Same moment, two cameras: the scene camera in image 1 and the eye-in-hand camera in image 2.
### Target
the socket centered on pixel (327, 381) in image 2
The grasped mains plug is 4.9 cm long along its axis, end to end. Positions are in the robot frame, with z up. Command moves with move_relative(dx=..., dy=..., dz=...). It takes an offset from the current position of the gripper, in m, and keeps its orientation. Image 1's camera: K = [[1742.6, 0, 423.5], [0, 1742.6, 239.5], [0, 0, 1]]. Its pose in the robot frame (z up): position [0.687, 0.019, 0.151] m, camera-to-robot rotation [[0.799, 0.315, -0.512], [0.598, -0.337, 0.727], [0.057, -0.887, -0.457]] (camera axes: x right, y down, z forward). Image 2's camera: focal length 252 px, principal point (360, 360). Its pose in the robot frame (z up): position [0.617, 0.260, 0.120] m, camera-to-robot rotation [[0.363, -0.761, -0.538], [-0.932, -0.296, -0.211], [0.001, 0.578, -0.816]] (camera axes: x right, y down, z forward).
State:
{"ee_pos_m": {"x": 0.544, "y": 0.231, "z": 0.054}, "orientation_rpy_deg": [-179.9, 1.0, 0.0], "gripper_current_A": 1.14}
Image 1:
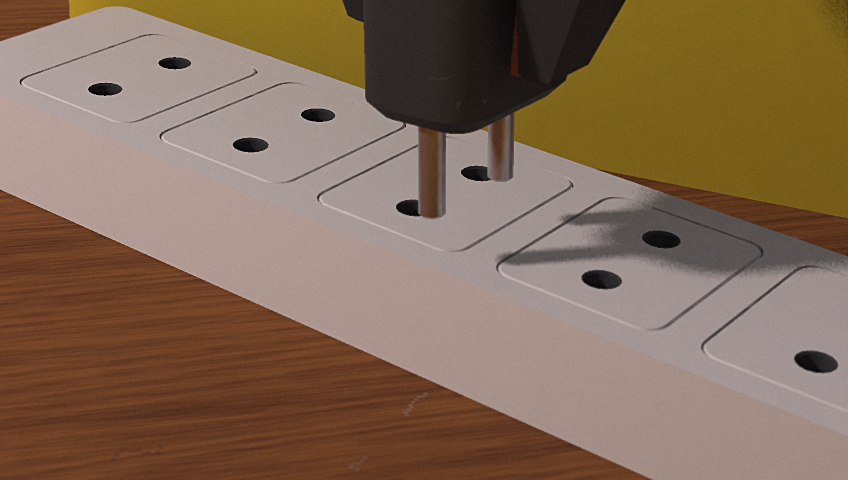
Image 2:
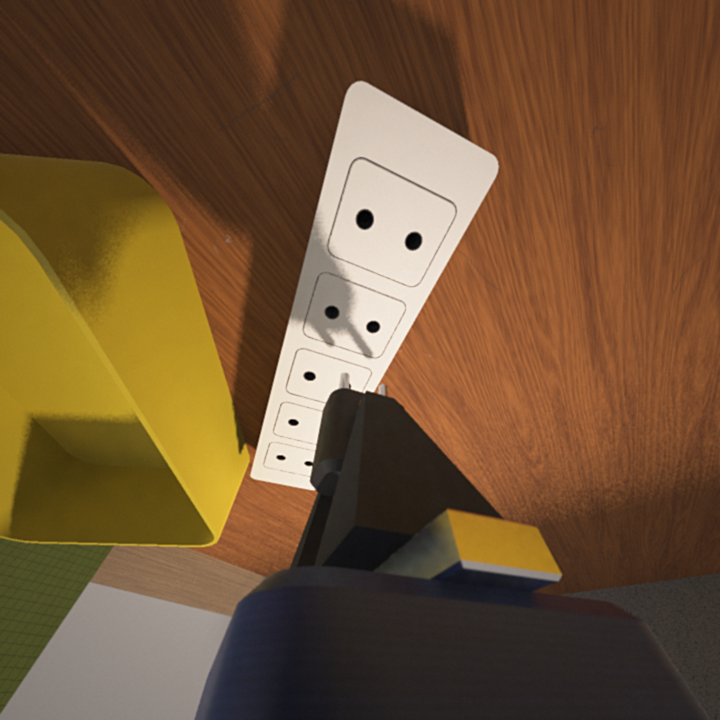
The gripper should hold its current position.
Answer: move_relative(dx=0.000, dy=0.000, dz=0.000)

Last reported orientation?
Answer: [-179.9, 1.0, 0.0]

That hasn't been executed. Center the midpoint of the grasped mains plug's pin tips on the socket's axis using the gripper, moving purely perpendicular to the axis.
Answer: move_relative(dx=-0.014, dy=0.015, dz=0.000)
